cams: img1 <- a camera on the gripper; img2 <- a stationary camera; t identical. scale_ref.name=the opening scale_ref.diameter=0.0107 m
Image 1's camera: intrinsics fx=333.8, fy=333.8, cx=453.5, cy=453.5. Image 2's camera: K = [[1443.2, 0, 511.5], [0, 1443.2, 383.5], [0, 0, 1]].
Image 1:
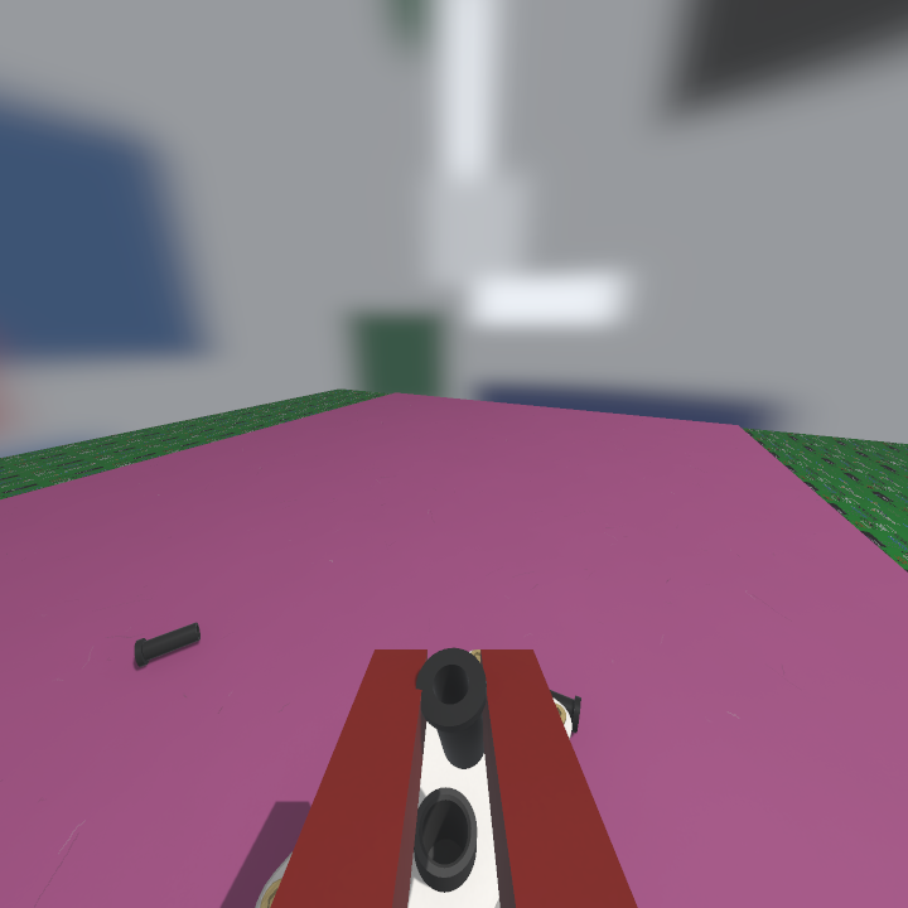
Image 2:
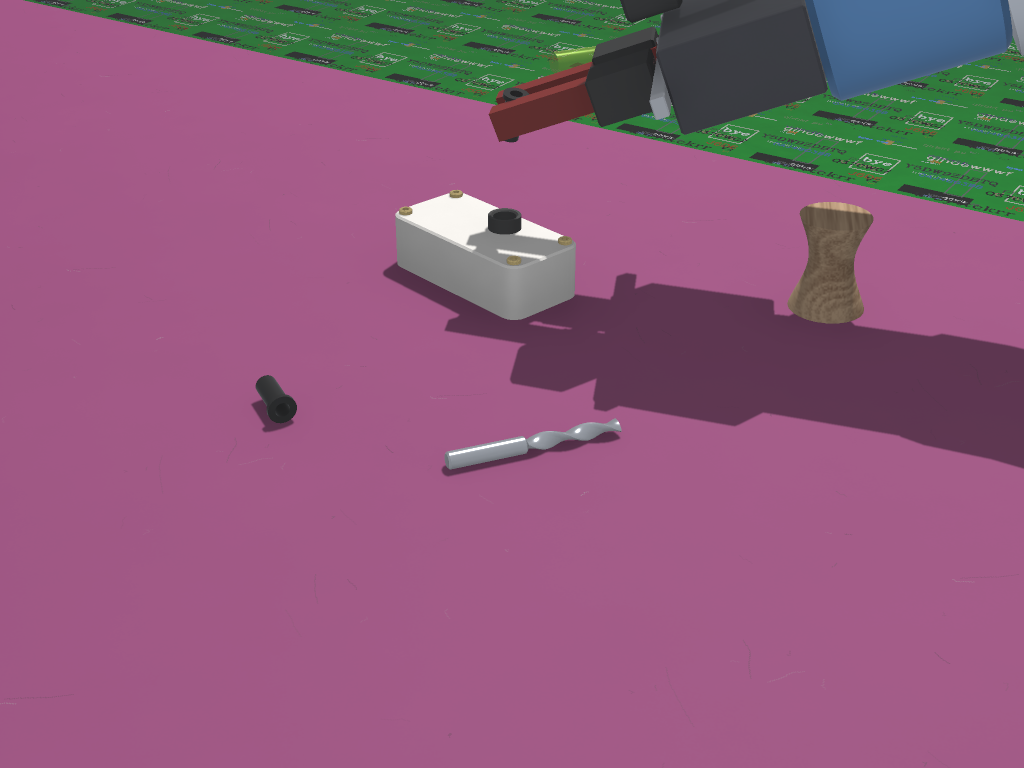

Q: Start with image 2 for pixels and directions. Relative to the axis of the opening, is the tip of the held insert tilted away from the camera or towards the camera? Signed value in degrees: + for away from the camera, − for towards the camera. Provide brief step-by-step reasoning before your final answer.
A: If it were straight, the held insert would be seen about 70° from end-on
It's seen about 62° from end-on
Its top leans 70 - 62 = 8° towards the camera, so its tip points away from the camera
Answer: 8
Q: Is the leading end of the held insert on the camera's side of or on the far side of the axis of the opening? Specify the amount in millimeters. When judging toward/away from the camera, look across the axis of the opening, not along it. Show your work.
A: Image 2: tip at [508, 137], opening at [504, 214]
Image 1: tip at [464, 740], opening at [445, 828]
Let g be the gap along the axis, d the offset away from image 2's camera, and s the offset to the right in image 2
s ≈ 1.9 mm
In image 2 it looks 33.4 mm out along the axis: 0.92 g + 0.39 d = 33.4
In image 1 it looks 3.9 mm across the axis (right is positive): 1.0 d + 0.09 s = 3.9
Solving: g = 34.7 mm, d = 3.7 mm
Answer: Far side, 3.7 mm
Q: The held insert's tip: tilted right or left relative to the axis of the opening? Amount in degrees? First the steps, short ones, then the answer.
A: Tip at [508, 137]
20 mm back along its center line: [516, 96]
If it were straight, that would be at [508, 93]
The difference has a component of 7.0 px right
At about 2.33 px/mm, that's 7.0 / 2.33 = 3.0 mm
Its top leans asin(3.0 / 20) = 9° that way, so its tip points left
Answer: Left, 9°
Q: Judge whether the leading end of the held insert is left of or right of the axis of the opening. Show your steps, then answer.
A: Tip at [508, 137], opening at [504, 214]
Gap along the axis ≈ 34.7 mm
Pushed straight in, it lands at [509, 211]
Its miss has a component of 4.3 px right
Scale that way ≈ 2.23 px/mm
Offset = 4.3 / 2.23 = 1.9 mm
Answer: Right
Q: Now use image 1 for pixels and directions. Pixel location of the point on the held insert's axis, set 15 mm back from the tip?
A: [455, 702]
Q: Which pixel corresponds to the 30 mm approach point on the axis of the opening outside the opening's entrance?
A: [443, 747]
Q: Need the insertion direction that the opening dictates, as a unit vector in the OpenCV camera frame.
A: [0.00, 0.94, 0.35]
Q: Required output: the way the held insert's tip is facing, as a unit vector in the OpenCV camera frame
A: [0.12, 0.86, 0.50]
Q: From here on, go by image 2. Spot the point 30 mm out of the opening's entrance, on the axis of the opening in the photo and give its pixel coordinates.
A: [504, 150]
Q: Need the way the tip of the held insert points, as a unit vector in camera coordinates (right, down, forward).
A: [-0.15, 0.78, 0.60]
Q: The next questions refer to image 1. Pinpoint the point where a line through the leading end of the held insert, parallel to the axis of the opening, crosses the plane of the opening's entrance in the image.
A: [462, 836]
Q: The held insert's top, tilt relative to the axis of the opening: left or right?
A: Left
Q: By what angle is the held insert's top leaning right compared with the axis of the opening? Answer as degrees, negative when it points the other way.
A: -7
